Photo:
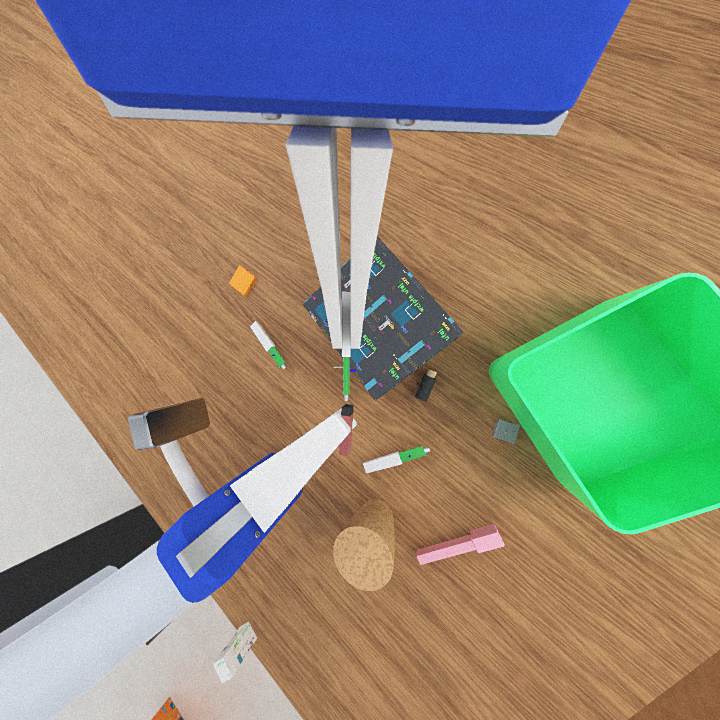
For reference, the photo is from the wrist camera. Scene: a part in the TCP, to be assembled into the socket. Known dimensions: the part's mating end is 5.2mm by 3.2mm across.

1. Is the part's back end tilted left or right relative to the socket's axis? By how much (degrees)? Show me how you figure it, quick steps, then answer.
Tip at [346, 399]
50 mm back along its center line: [346, 332]
If it were straight, that would be at [349, 331]
The difference has a component of 3.4 px left
At about 1.41 px/mm, that's 3.4 / 1.41 = 2.4 mm
Its back end leans asin(2.4 / 50) = 3° that way, so its tip points right
Final answer: left, 3°
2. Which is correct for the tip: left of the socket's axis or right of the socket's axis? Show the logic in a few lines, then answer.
Tip at [346, 399], socket at [347, 405]
Gap along the axis ≈ 5.6 mm
Pushed straight in, it lands at [345, 407]
Its miss has a component of 1.8 px left
Scale that way ≈ 1.33 px/mm
Offset = 1.8 / 1.33 = 1.4 mm
Final answer: left
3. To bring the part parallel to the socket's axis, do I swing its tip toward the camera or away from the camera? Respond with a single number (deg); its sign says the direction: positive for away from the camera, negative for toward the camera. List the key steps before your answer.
If it were straight, the part would be seen about 75° from end-on
It's seen about 69° from end-on
Its back end leans 75 - 69 = 6° toward the camera, so its tip points away from the camera
Final answer: -6
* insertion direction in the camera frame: [-0.06, 0.99, 0.10]
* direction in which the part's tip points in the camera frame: [-0.01, 0.98, 0.19]
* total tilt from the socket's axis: 6°
